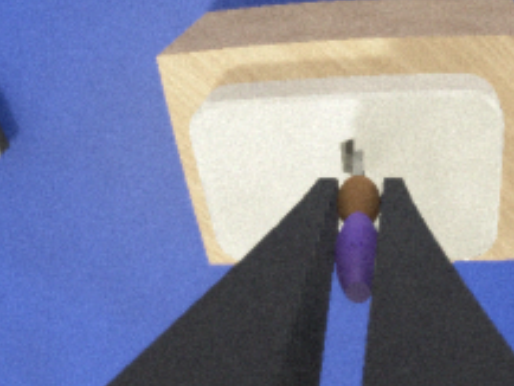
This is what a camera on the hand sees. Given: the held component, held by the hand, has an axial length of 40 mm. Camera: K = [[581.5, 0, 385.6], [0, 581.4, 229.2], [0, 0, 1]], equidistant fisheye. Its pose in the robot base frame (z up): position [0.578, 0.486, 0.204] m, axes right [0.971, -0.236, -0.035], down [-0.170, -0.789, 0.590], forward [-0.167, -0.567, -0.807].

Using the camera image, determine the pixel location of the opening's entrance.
(348, 157)
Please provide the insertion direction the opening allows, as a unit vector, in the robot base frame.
[0.00, 0.00, -1.00]
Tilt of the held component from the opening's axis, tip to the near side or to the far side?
near side
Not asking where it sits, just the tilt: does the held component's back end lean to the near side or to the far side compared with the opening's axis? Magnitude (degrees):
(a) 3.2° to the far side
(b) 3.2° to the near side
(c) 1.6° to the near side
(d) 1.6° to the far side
a
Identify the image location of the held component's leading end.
(359, 160)
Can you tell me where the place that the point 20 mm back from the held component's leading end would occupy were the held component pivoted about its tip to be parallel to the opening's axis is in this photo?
(351, 212)
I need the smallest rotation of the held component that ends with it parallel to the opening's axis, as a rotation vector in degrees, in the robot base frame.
[-5, -3, 0]
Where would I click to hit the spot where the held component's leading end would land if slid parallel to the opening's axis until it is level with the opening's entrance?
(359, 159)
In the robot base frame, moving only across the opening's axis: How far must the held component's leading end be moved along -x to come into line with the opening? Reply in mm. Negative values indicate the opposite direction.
+2.2
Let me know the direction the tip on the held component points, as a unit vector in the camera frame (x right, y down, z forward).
[-0.03, -0.64, 0.76]
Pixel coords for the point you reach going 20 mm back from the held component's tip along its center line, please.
(358, 218)
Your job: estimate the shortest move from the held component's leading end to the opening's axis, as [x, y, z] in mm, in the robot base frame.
[-2.2, 1.2, 0.0]
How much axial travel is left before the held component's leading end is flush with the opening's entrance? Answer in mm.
0.4 mm
